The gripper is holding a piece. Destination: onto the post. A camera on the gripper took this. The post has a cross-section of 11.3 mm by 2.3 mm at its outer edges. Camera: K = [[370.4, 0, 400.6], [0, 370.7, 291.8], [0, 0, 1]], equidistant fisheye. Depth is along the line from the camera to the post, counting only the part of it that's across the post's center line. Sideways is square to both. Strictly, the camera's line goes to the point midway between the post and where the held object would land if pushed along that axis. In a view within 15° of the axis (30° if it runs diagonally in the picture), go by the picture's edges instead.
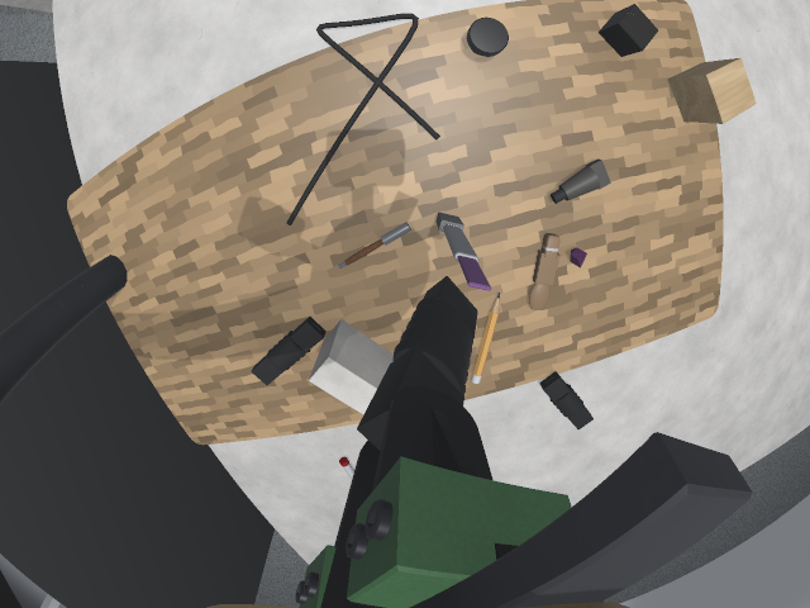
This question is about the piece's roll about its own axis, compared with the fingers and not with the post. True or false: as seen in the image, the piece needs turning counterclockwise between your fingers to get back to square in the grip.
True

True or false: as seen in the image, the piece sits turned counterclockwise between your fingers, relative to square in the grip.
False

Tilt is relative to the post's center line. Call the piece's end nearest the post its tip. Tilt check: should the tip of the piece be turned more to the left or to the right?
left

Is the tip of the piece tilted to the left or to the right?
The tip is tilted to the right.

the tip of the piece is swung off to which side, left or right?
right

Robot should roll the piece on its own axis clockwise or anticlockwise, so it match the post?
anticlockwise

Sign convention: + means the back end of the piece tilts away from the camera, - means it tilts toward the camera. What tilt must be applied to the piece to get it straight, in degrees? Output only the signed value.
+6.2

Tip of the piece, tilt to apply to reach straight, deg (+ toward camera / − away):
6.2°

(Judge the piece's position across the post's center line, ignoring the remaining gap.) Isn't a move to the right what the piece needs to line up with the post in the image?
Yes
